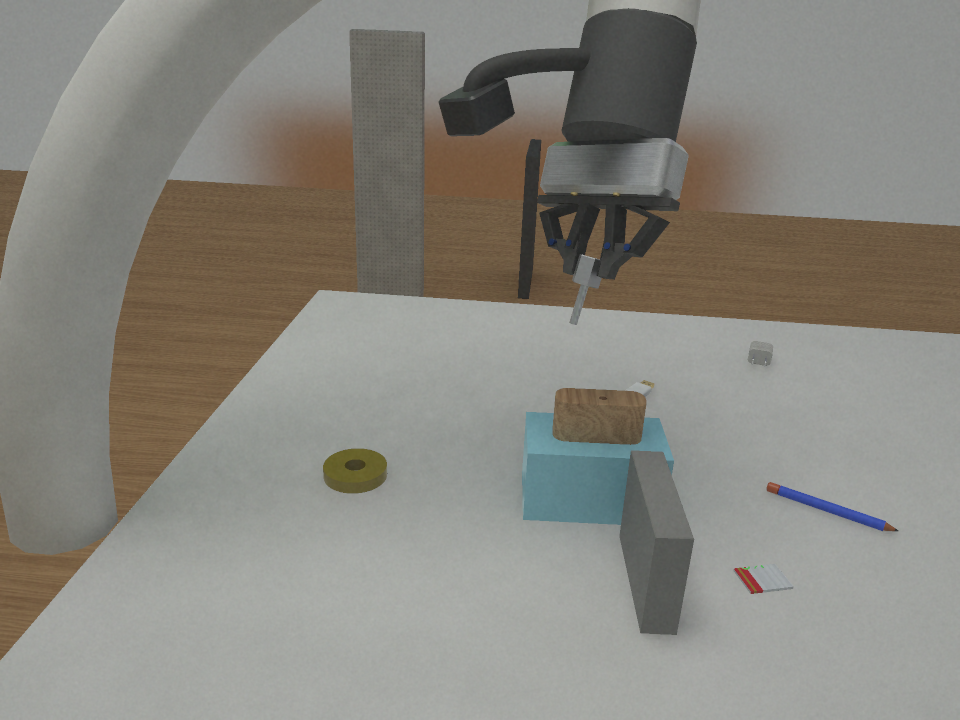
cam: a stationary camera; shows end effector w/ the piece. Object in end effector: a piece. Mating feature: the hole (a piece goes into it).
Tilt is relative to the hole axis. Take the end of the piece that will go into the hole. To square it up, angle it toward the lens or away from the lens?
Away from the lens
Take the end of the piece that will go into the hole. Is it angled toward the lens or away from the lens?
Toward the lens
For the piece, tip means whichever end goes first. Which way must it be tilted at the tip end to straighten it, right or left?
right
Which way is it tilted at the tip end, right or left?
left
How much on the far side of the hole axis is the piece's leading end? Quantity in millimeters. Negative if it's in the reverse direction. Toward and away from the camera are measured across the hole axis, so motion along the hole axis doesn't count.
-33
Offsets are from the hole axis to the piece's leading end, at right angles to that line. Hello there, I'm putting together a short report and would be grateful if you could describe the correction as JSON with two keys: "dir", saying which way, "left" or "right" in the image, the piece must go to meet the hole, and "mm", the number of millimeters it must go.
{"dir": "right", "mm": 26}
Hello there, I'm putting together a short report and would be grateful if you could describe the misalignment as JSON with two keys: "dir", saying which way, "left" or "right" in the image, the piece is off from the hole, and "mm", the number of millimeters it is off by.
{"dir": "left", "mm": 26}
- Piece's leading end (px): [573, 323]
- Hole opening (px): [603, 397]
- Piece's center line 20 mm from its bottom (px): [581, 295]
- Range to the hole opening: 59.0 cm
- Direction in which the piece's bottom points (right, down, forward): [-0.27, 0.95, 0.18]
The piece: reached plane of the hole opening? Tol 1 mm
No
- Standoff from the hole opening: 69 mm
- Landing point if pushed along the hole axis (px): [564, 414]
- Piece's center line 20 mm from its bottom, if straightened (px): [575, 295]
